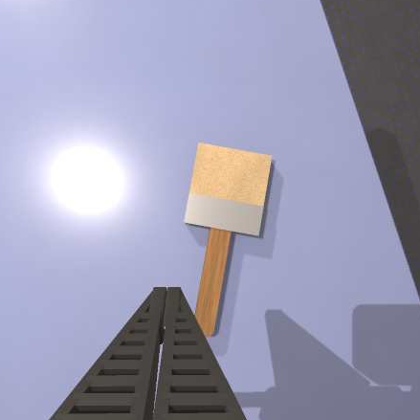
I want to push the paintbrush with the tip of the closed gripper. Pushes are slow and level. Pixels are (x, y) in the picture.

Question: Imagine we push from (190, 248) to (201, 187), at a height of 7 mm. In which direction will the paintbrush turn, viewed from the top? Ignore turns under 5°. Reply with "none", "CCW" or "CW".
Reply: CW
